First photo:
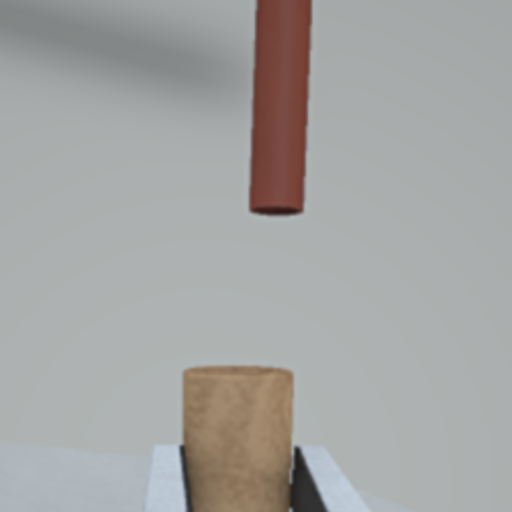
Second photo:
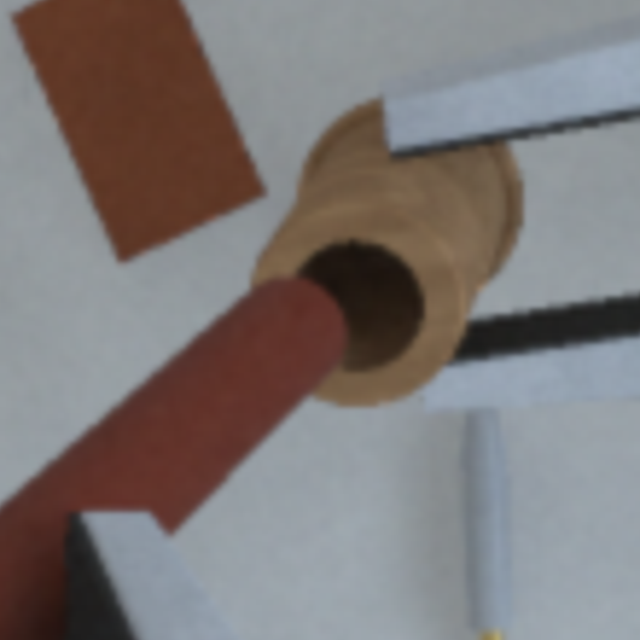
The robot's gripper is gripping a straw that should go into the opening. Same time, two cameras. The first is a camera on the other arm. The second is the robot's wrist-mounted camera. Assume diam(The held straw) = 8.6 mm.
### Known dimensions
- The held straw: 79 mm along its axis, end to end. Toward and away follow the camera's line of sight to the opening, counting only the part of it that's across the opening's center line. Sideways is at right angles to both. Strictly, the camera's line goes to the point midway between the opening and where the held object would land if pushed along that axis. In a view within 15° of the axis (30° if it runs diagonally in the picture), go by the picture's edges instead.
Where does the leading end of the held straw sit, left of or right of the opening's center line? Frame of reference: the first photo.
right
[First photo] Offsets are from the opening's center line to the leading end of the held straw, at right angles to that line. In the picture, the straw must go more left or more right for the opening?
More left
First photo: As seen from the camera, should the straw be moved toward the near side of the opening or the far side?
near
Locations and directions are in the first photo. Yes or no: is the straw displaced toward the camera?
No
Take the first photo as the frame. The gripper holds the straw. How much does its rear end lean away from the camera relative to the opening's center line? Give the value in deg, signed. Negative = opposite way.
7
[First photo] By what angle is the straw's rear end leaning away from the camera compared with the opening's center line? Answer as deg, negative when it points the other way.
7
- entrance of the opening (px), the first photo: (238, 370)
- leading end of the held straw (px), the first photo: (276, 211)
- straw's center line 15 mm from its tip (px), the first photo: (279, 111)
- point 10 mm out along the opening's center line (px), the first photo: (239, 307)
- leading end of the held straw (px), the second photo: (289, 332)
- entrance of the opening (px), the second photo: (354, 306)
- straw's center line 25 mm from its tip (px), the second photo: (177, 438)
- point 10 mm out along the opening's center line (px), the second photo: (335, 343)
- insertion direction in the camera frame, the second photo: [0.33, -0.39, 0.86]
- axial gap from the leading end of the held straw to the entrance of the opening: 25 mm
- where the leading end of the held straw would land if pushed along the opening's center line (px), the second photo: (342, 241)
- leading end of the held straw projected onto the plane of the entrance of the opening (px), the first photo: (272, 370)
